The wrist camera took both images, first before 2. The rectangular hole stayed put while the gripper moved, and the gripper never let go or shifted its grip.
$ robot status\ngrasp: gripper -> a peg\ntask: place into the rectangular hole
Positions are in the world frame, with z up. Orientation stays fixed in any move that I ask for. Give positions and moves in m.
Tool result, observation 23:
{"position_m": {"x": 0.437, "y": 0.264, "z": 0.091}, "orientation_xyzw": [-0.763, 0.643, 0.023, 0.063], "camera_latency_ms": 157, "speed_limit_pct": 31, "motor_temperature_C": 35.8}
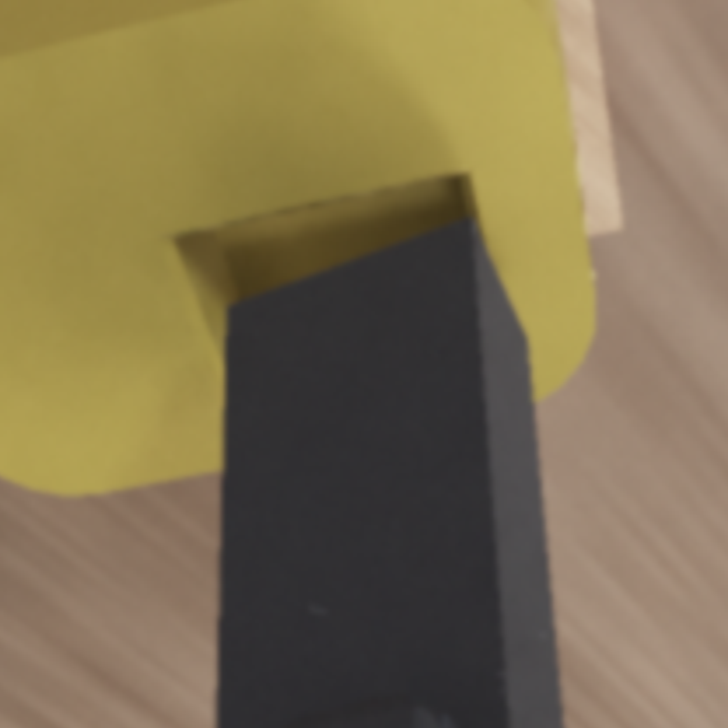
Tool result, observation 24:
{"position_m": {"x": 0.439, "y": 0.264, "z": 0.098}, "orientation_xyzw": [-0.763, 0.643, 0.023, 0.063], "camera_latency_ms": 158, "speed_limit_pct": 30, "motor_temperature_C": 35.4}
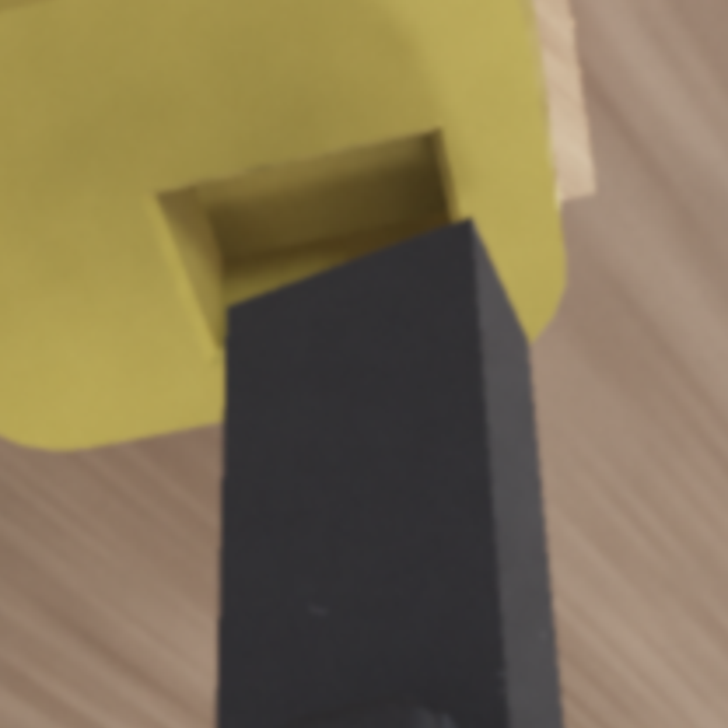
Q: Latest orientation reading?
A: [-0.763, 0.643, 0.023, 0.063]
